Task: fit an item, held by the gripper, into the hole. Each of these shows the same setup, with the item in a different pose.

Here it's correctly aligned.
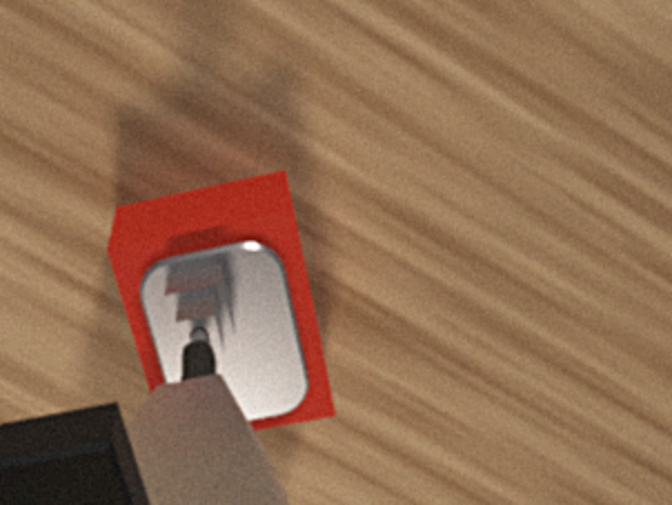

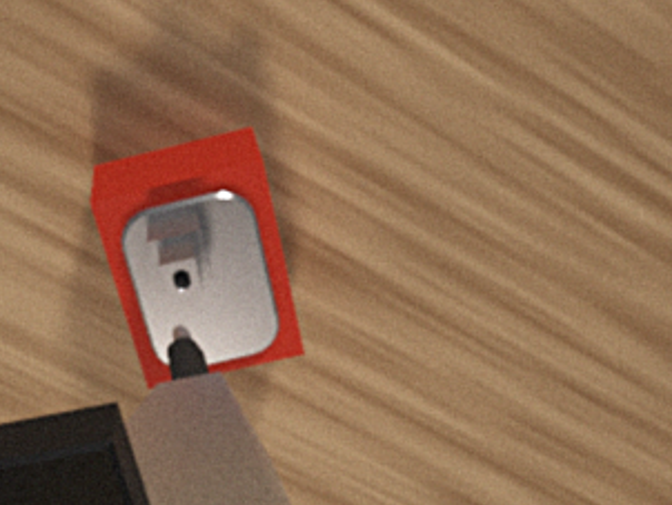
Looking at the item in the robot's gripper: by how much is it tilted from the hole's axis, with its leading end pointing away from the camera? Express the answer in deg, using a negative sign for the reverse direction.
-1
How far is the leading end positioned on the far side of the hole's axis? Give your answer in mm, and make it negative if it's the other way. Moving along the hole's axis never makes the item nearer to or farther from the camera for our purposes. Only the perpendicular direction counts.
2
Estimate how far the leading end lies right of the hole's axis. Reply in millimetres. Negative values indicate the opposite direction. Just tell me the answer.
-1
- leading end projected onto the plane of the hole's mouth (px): (177, 287)

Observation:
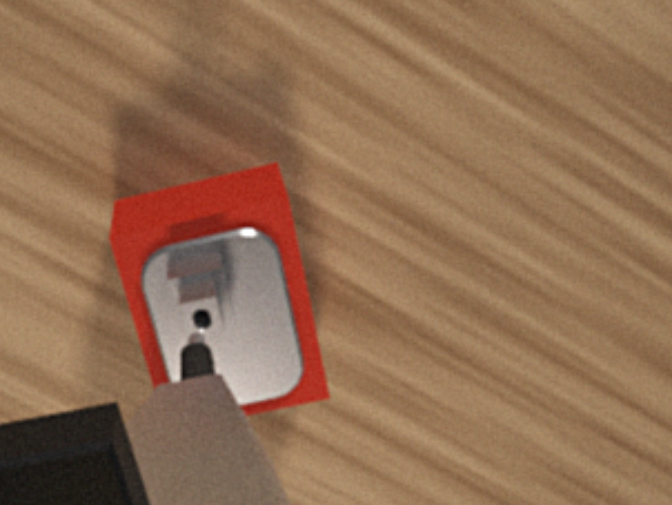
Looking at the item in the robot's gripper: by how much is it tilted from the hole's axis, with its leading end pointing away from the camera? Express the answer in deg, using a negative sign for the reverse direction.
0
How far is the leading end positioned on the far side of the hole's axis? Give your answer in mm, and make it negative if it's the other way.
0
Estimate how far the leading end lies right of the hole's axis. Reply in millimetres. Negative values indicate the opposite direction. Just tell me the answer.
-1
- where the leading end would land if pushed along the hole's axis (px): (196, 320)

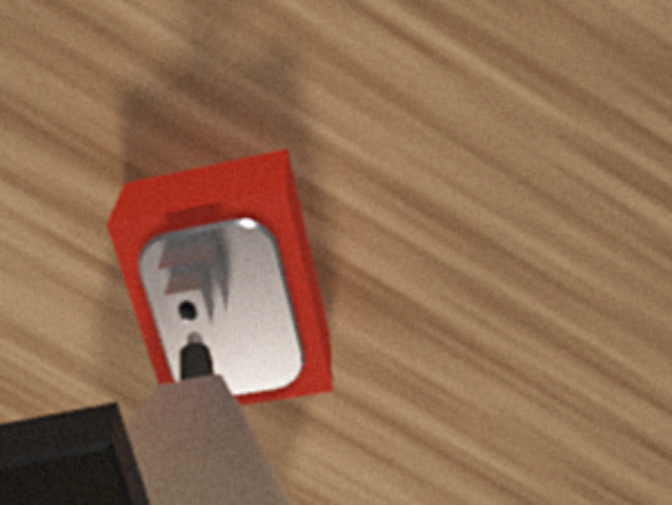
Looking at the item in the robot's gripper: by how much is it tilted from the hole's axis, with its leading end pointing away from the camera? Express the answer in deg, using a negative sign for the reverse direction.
3
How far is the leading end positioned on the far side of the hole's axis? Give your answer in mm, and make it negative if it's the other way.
1
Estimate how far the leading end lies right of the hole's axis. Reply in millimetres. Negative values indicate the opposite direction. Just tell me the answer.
3
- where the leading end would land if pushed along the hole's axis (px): (199, 319)

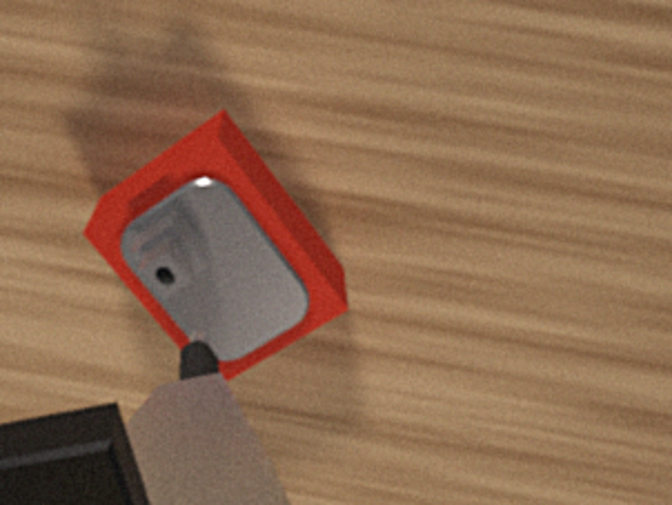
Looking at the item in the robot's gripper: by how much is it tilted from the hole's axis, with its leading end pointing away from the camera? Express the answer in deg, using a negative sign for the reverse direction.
0
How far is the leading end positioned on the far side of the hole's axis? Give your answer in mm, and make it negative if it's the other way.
1
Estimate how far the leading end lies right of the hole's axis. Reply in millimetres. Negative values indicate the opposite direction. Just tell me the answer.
10
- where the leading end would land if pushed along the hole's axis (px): (208, 289)

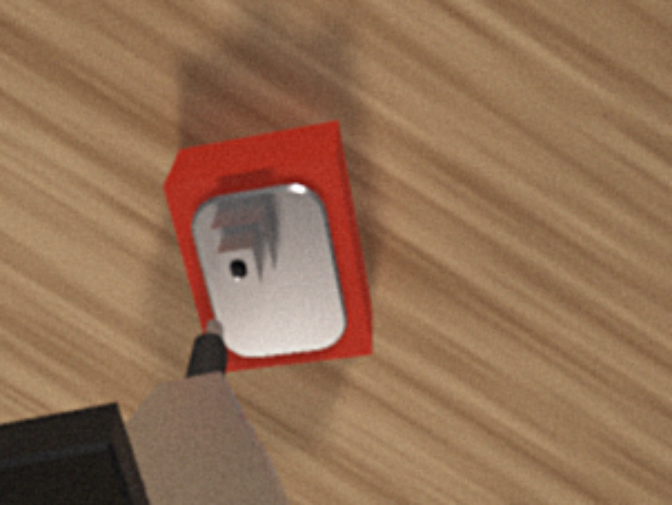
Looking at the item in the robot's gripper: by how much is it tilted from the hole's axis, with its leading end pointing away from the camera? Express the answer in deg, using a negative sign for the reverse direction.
-3
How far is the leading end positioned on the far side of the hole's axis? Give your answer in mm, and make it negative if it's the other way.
1
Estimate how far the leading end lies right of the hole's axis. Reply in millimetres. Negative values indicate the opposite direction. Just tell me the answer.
-2
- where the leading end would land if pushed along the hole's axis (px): (229, 272)

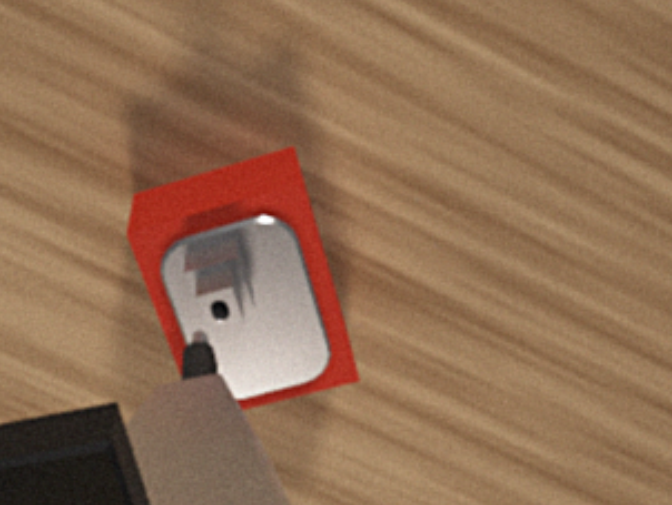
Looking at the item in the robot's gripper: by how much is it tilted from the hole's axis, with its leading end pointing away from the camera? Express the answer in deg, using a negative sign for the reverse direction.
0
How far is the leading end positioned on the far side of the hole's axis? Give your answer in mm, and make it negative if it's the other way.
1
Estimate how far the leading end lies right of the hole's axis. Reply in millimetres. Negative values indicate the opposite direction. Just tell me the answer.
-4
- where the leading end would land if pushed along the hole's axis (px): (201, 315)

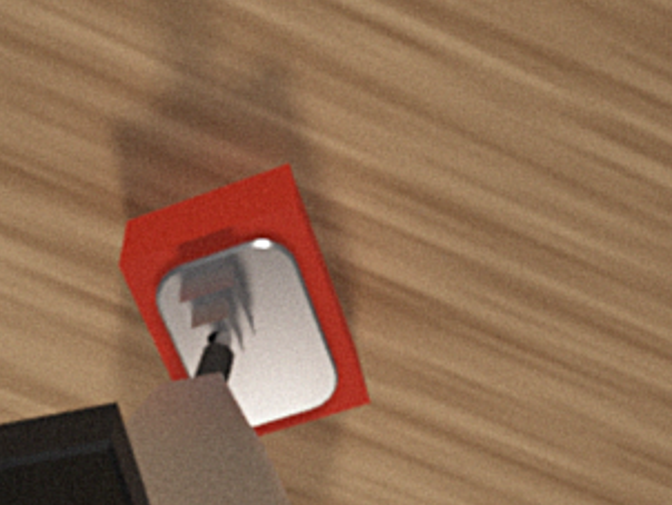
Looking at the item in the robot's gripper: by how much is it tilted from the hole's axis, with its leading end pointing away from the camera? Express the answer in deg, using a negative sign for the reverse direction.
0
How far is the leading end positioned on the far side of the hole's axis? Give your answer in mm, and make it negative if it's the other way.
-1
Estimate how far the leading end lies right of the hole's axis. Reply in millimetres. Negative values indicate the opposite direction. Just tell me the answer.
1
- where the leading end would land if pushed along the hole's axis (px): (224, 339)
